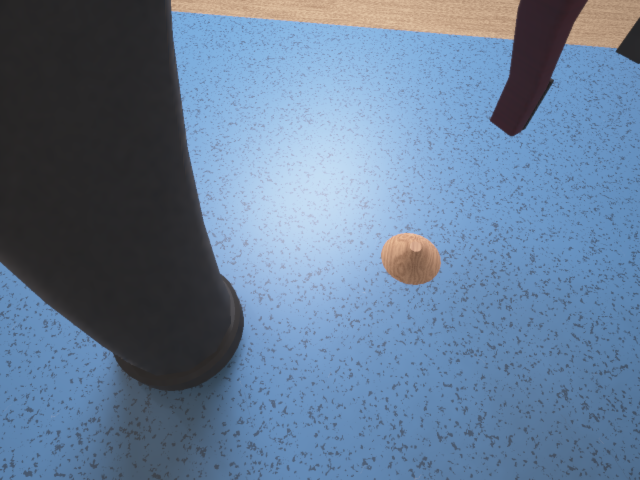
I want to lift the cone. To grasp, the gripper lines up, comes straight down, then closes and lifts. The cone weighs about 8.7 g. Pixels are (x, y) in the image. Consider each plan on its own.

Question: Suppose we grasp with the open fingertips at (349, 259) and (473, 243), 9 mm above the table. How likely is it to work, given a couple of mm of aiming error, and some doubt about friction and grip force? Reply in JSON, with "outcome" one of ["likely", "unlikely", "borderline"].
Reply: {"outcome": "unlikely"}

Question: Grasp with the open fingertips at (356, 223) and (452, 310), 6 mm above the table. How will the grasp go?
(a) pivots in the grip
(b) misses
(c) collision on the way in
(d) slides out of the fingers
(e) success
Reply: d
